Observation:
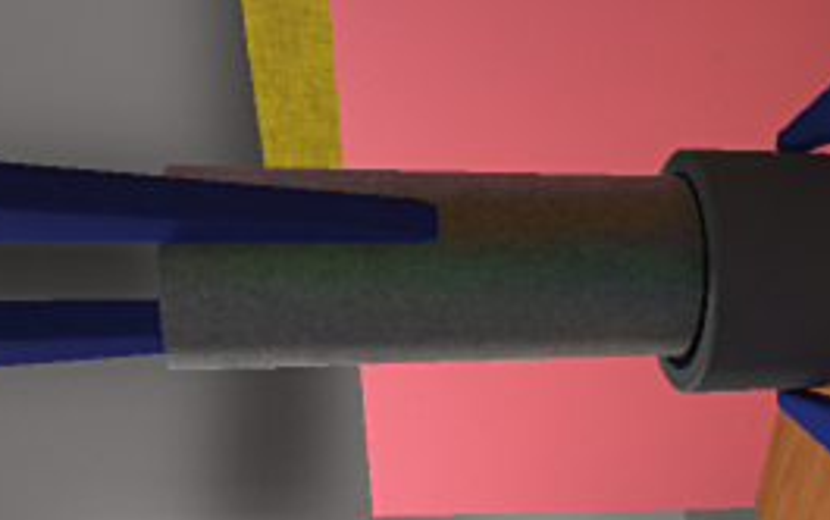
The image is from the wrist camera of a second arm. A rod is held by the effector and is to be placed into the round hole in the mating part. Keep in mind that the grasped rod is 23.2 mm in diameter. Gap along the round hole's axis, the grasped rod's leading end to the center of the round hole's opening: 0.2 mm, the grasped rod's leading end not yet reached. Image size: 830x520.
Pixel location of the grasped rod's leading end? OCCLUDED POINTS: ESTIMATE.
[675, 265]
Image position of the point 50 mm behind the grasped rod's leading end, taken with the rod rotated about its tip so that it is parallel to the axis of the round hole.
[262, 267]
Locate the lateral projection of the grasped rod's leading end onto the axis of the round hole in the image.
[676, 271]
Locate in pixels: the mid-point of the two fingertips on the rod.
[428, 271]
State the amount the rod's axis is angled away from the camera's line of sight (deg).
73 degrees
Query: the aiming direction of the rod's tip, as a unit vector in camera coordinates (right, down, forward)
[0.94, -0.01, 0.33]
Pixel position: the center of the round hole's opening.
[677, 271]
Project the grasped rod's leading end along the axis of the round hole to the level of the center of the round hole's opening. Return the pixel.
[676, 265]
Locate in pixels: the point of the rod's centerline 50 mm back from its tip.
[262, 267]
